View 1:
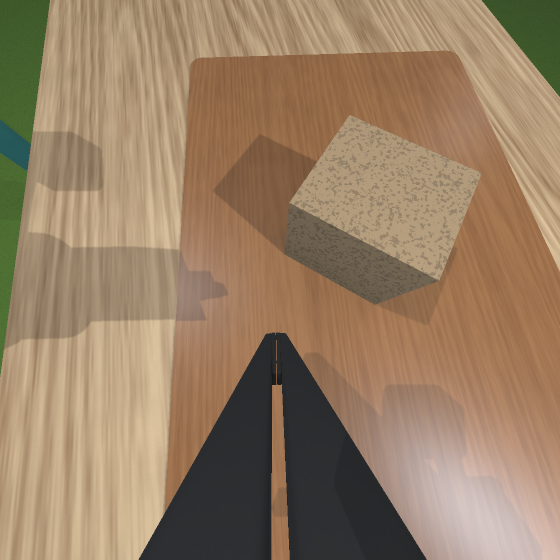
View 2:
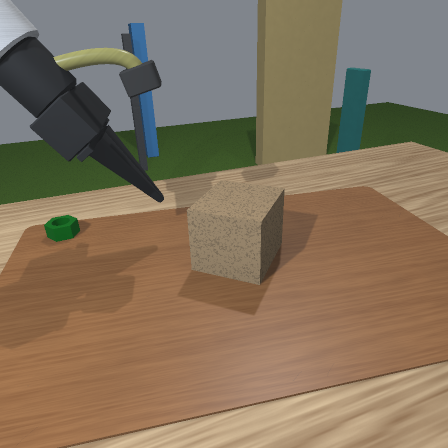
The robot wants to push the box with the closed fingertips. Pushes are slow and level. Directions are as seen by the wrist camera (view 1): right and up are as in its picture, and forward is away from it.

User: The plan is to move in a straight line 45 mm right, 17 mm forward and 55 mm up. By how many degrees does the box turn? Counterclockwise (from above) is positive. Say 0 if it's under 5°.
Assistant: 0

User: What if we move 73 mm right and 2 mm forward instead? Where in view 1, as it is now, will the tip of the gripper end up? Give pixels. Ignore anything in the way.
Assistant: [416, 336]
